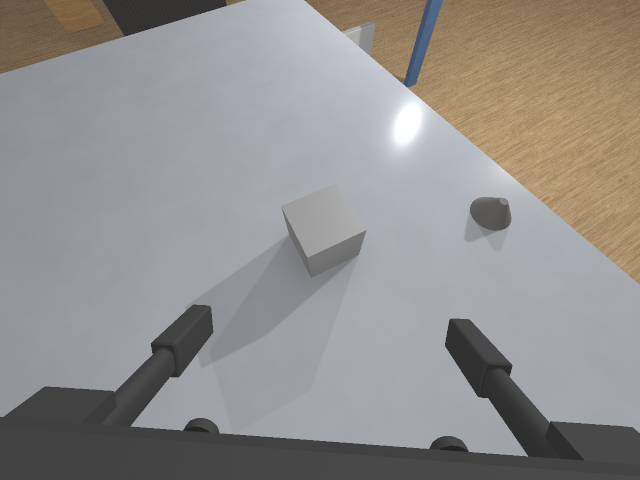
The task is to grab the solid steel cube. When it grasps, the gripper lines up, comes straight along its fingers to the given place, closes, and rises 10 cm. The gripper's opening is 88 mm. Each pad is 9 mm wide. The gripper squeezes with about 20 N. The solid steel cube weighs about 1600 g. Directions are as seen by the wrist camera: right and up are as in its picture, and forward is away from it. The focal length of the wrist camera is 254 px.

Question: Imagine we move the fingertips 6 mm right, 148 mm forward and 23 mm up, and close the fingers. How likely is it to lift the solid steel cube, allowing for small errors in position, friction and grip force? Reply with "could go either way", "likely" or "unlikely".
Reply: unlikely
